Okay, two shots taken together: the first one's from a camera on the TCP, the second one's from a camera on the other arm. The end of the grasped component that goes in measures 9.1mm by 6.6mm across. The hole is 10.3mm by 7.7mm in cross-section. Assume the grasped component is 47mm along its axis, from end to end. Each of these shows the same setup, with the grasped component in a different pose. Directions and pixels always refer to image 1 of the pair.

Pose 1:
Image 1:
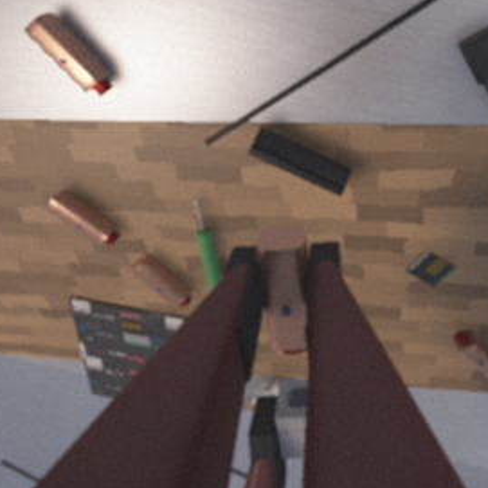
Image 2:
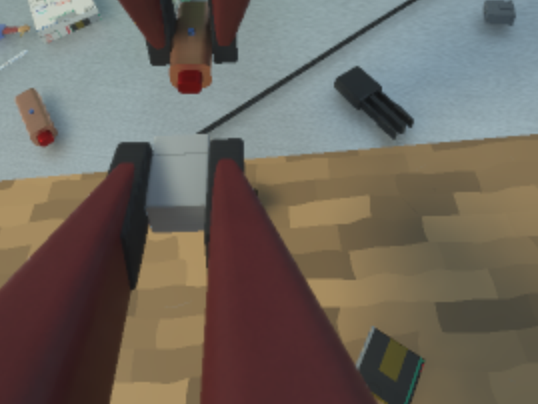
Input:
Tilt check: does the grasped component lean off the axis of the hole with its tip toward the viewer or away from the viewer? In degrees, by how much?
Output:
0 deg
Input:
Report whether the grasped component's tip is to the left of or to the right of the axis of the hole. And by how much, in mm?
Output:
0.0 mm
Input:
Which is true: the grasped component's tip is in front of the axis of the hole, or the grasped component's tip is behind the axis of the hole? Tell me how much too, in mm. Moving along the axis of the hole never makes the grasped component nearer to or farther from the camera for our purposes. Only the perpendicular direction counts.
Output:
0.0 mm
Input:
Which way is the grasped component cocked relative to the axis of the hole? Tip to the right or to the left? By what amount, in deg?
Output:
0 deg
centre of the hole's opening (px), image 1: (300, 397)

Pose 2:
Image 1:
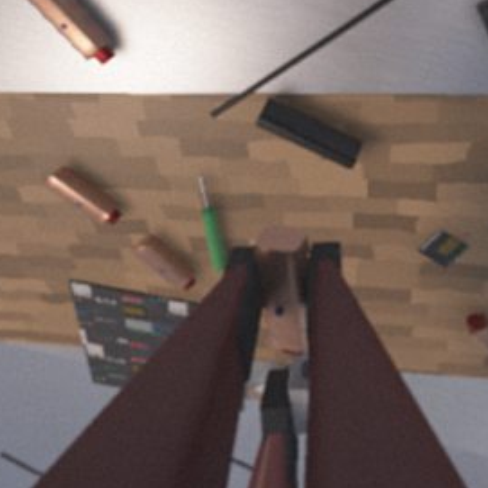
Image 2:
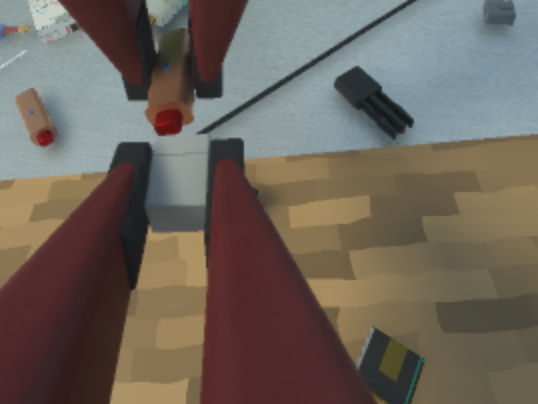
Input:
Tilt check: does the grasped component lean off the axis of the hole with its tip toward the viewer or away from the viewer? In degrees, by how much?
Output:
0 deg
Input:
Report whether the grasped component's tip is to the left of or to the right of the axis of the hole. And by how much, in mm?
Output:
left, 6.2 mm
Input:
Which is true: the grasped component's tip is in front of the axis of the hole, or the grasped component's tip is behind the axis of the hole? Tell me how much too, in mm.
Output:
behind, 2.8 mm
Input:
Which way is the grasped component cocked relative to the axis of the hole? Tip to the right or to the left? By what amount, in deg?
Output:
0 deg
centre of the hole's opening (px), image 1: (314, 368)

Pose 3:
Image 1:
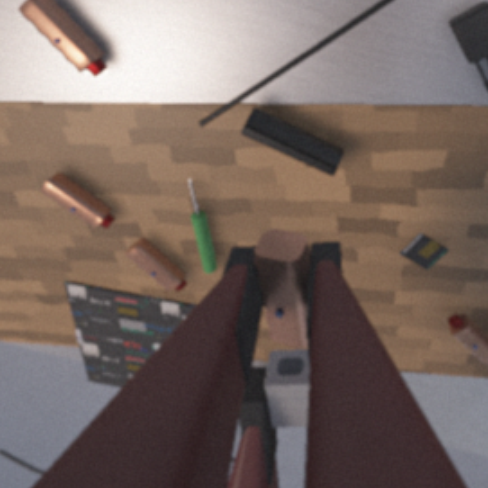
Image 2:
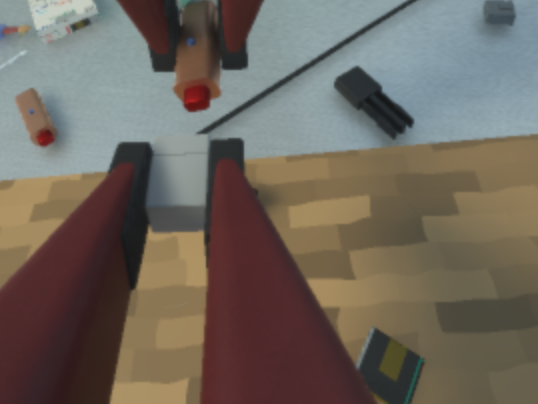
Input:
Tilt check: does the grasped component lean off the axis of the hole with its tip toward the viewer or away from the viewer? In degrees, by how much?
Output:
away, 7 deg
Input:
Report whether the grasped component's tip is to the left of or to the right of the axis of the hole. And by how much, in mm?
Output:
right, 2.9 mm
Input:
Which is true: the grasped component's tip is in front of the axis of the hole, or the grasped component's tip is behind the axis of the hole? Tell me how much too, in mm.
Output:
in front, 2.4 mm
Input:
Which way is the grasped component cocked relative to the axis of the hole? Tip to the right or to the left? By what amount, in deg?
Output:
right, 1 deg
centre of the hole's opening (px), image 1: (290, 366)

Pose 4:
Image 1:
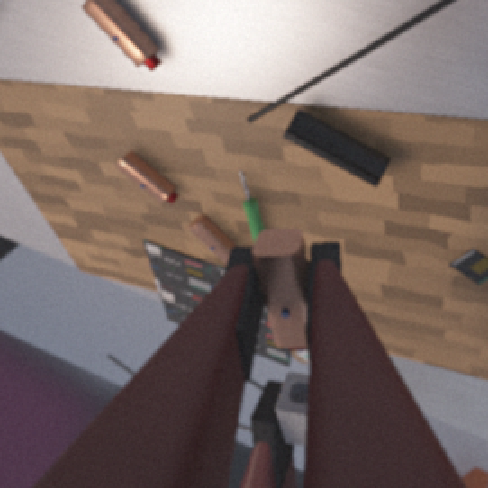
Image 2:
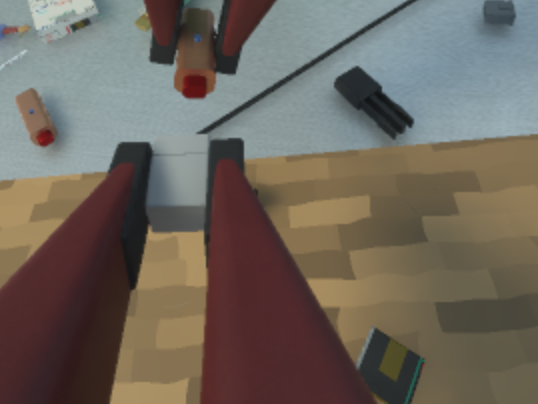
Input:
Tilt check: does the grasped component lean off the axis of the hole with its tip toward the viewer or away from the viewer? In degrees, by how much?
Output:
toward, 2 deg
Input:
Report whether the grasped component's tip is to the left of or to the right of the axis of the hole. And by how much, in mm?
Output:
right, 2.8 mm
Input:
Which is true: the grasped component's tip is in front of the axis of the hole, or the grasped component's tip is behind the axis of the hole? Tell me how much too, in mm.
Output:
behind, 2.1 mm
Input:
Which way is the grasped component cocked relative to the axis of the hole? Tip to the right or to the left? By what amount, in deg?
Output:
0 deg
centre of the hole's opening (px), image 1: (302, 393)
